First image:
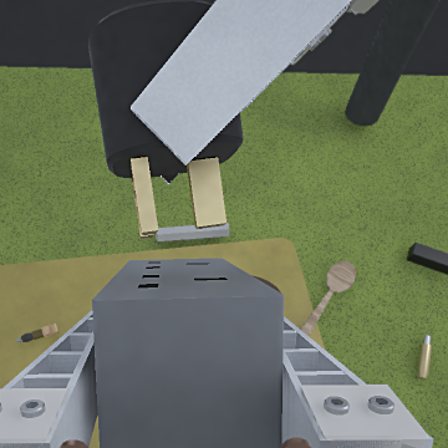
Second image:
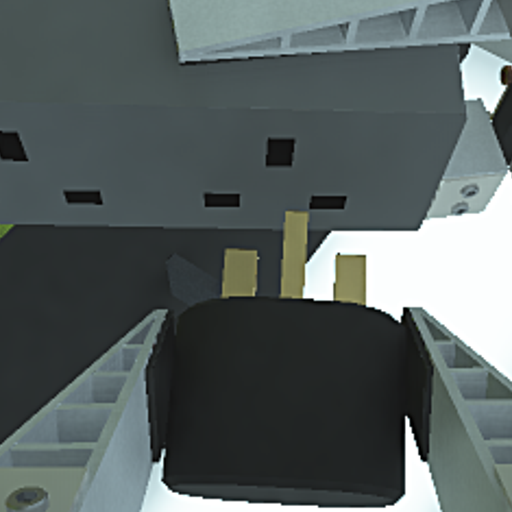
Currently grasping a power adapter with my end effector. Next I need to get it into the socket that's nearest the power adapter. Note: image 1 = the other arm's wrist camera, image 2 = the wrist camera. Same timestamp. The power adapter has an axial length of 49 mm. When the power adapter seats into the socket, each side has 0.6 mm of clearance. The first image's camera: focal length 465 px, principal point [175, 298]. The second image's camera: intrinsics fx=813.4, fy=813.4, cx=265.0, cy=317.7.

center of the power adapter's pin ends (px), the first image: [183, 231]
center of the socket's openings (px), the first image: [183, 279]
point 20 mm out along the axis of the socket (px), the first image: [182, 207]
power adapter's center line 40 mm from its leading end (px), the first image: [161, 77]
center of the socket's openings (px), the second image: [277, 175]
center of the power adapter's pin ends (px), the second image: [296, 235]
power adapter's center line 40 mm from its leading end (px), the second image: [285, 445]
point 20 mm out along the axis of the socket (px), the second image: [278, 265]
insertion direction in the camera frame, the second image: [0.00, -0.91, 0.41]
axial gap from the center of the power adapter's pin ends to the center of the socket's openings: 13.6 mm
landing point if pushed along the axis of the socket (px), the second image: [295, 175]
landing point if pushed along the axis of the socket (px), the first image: [184, 281]

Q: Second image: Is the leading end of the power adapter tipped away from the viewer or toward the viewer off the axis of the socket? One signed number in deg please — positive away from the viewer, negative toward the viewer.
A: -7

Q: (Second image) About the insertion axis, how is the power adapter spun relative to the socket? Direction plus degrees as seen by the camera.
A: CCW 4°

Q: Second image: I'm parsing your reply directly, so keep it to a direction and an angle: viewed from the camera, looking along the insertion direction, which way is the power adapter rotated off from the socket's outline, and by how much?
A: counterclockwise 4°

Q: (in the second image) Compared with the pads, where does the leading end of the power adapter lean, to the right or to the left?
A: right

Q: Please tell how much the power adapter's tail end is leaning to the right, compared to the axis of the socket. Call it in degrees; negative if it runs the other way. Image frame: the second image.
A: -4

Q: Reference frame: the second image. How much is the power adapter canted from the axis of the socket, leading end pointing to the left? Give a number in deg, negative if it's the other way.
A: -4
